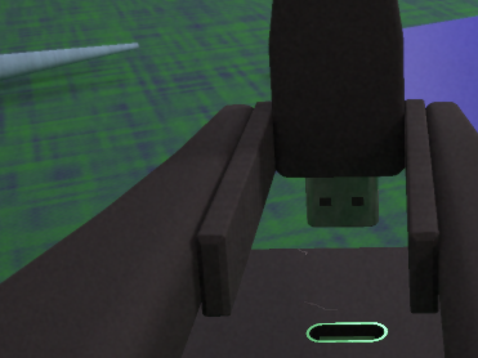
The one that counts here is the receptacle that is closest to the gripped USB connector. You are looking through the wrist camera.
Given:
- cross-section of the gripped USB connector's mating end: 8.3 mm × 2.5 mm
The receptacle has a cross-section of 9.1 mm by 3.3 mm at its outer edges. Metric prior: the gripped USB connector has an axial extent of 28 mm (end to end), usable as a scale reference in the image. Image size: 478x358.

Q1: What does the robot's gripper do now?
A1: It's lined up and straight, so slide it straight in.
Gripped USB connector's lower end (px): (343, 223)
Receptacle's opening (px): (346, 332)
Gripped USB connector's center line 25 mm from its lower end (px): (335, 12)
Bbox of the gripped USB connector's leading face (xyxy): [307, 217, 378, 228]
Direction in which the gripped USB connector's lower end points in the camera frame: [0.01, 0.96, 0.28]
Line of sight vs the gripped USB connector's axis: 63°
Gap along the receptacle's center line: 14.5 mm
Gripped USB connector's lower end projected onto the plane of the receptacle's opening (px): (346, 332)
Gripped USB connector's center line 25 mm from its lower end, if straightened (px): (335, 12)
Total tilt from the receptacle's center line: 0°
